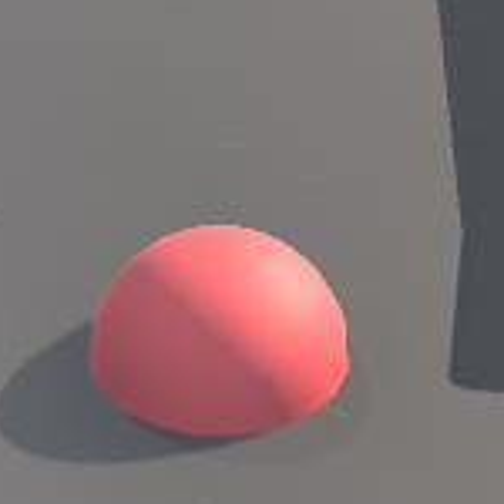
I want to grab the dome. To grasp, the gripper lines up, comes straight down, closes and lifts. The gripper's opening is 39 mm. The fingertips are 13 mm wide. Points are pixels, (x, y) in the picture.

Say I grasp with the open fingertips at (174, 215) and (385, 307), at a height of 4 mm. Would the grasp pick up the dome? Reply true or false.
false
